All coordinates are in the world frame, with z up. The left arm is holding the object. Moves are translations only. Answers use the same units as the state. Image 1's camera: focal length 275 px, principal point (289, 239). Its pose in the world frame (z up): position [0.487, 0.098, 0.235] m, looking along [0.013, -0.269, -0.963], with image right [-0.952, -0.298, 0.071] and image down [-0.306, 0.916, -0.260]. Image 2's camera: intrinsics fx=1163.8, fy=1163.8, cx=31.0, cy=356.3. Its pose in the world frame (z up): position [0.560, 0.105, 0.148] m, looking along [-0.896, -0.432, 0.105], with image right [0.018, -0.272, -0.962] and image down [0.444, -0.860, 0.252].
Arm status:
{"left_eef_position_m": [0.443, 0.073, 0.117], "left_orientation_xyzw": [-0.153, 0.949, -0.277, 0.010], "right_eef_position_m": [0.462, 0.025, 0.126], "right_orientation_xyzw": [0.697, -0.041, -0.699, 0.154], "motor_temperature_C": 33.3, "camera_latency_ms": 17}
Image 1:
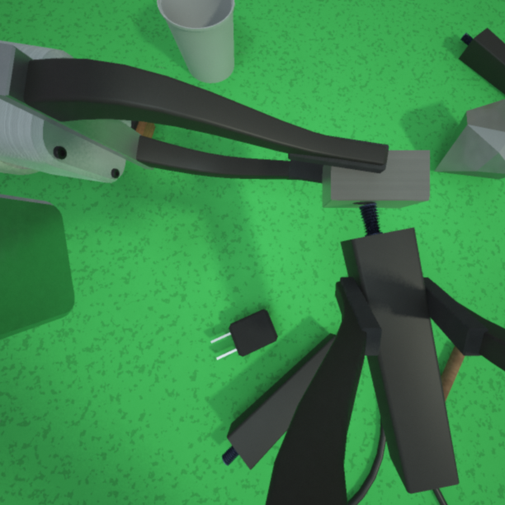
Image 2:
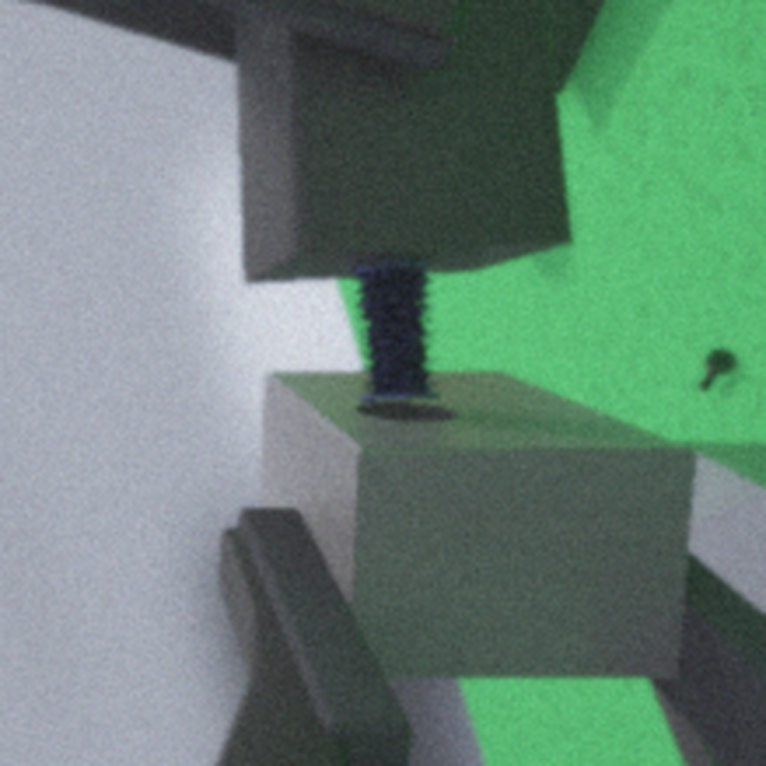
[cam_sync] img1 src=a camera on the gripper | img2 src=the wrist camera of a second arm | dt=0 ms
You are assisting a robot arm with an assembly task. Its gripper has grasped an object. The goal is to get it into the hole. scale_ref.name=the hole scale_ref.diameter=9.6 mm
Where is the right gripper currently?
[0.462, 0.025, 0.126]
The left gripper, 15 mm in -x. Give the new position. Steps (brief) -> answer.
Now at [0.443, 0.073, 0.117]
Move by [-0.015, 0.000, 0.000]
x: 0.443 - 0.015 = 0.428
y: 0.073 + 0.000 = 0.073
z: 0.117 + 0.000 = 0.117
Final answer: [0.428, 0.073, 0.117]
